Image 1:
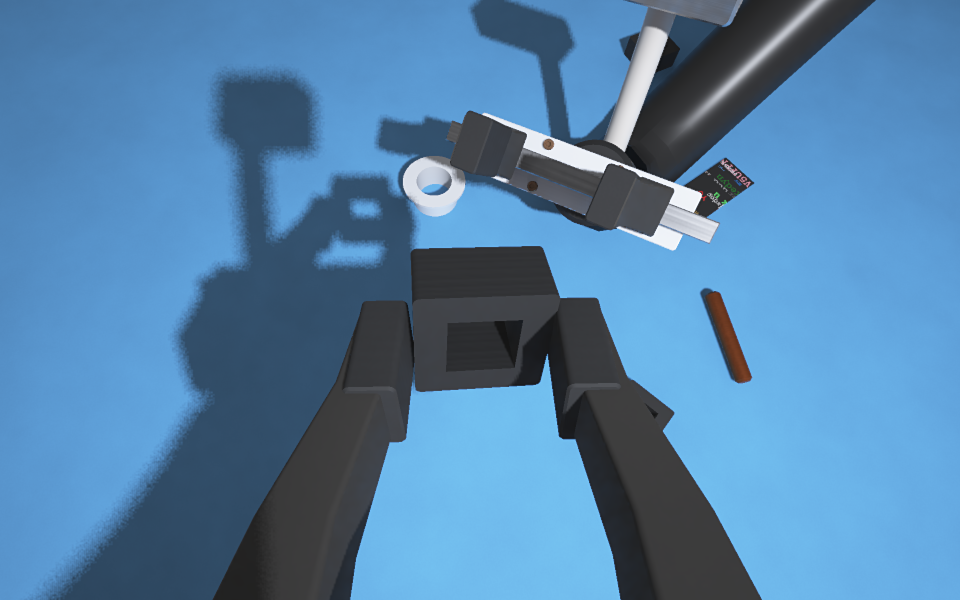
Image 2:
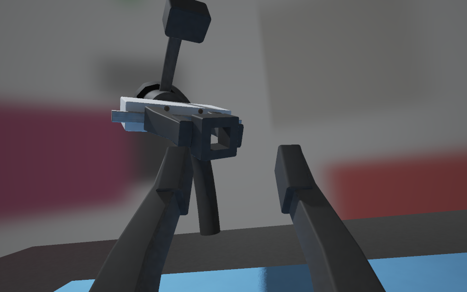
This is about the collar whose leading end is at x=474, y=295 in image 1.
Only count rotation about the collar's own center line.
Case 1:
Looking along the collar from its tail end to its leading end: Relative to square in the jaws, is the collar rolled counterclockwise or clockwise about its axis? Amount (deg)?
Clockwise, 5°
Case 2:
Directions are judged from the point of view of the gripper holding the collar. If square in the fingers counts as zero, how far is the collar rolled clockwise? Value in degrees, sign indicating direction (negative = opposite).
5
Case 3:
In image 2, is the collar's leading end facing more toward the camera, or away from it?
Toward
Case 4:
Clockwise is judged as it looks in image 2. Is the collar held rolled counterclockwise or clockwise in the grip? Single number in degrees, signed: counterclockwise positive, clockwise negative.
5
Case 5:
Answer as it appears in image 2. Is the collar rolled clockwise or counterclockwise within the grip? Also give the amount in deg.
Counterclockwise, 5°
